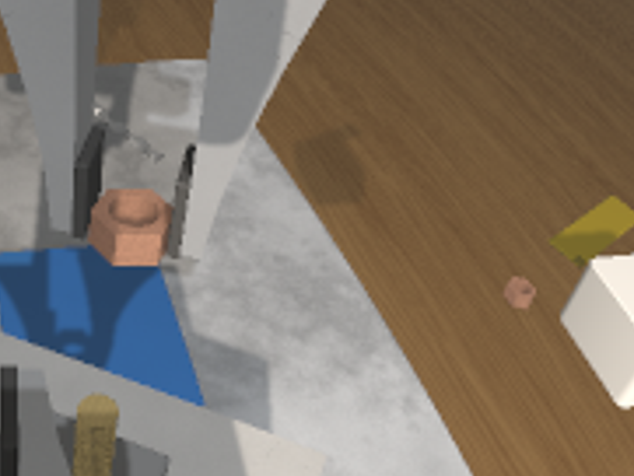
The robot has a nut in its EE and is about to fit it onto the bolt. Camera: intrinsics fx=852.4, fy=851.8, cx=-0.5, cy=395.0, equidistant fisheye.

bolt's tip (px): [98, 409]
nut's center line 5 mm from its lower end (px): [133, 219]
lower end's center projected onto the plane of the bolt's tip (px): [118, 355]

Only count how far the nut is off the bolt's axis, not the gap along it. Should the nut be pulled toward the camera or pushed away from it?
pulled

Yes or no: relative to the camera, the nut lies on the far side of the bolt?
Yes
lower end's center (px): [130, 242]
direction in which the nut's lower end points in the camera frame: [0.02, 0.65, 0.76]
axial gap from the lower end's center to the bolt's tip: 29 mm
